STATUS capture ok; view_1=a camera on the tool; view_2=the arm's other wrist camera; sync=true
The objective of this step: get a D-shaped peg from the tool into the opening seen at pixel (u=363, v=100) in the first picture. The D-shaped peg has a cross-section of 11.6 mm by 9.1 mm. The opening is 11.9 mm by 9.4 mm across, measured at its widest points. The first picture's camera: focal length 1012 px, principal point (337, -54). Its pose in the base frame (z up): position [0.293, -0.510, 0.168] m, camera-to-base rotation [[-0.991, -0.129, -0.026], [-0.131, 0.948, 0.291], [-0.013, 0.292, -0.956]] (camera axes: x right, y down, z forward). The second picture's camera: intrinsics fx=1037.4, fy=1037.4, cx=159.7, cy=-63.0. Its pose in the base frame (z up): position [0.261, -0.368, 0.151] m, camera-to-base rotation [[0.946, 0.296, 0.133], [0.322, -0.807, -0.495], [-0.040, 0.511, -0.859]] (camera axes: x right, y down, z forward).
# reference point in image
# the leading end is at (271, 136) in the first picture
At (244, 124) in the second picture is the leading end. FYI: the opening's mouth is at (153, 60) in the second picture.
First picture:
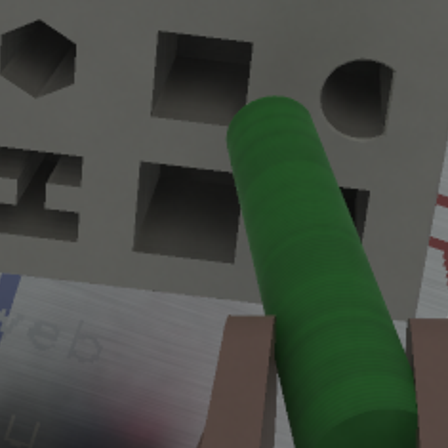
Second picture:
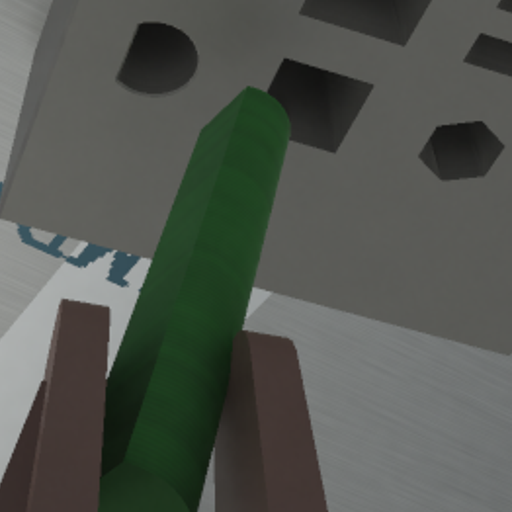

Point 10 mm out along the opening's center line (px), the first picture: (364, 134)
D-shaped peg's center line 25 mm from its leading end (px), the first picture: (307, 253)
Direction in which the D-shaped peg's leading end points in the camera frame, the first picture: [-0.21, -0.32, 0.92]
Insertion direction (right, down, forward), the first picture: [0.01, -0.29, 0.96]
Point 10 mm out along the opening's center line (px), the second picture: (149, 109)
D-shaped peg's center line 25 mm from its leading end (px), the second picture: (200, 263)
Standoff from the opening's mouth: 10.0 mm
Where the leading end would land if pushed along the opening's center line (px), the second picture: (241, 74)
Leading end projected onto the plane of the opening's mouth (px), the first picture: (276, 102)
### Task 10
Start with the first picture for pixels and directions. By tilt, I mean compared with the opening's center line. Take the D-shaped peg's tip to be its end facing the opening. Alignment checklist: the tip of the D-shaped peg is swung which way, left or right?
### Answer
left
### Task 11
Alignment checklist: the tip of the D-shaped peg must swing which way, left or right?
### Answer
right
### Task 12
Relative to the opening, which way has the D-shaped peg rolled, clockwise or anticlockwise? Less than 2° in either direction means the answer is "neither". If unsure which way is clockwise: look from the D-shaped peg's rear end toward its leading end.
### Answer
Clockwise
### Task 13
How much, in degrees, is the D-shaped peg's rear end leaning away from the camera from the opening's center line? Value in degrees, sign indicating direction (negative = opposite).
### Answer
1
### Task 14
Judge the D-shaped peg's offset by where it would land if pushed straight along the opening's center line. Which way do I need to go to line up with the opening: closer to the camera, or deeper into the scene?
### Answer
Closer to the camera.
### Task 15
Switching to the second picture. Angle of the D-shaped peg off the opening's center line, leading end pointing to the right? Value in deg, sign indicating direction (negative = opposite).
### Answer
12
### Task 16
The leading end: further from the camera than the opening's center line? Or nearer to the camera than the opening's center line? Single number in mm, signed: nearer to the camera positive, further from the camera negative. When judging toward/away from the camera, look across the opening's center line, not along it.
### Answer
-2.1
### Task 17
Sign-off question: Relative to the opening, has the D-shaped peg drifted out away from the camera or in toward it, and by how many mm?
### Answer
Out away from the camera, 2.1 mm
